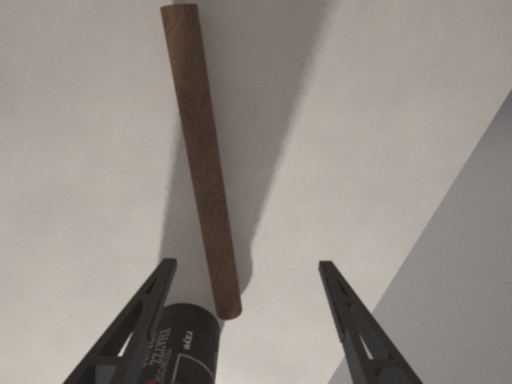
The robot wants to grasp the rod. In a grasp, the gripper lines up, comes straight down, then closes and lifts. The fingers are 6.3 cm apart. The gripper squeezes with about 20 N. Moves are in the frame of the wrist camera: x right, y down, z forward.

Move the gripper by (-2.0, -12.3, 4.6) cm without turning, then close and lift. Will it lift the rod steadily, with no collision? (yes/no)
yes
